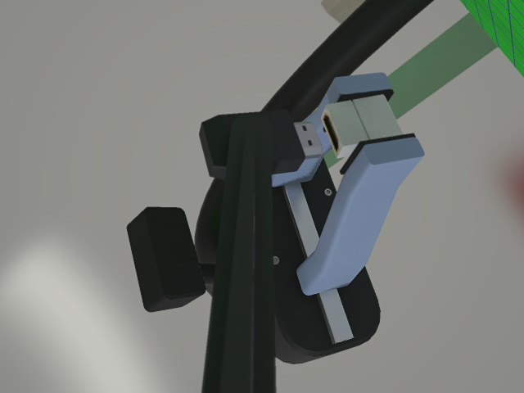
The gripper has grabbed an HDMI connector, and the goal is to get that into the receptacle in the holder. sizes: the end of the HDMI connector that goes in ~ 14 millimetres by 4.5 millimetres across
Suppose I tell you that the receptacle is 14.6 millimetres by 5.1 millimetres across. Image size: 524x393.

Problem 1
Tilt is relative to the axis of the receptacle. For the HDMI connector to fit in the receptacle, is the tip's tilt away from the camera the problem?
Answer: Yes
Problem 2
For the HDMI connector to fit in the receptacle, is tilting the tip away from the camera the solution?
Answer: No
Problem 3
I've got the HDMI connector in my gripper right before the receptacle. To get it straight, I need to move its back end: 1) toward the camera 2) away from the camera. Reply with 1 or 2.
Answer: 2
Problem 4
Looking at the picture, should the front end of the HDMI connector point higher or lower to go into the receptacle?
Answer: higher
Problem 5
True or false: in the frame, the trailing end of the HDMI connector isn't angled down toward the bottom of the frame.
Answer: True
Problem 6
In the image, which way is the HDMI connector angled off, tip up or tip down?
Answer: Tip down
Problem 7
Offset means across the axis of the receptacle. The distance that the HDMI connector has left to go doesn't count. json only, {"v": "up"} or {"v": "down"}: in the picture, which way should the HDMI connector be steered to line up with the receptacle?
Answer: {"v": "up"}
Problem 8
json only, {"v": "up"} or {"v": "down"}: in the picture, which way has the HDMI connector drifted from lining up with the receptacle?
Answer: {"v": "down"}
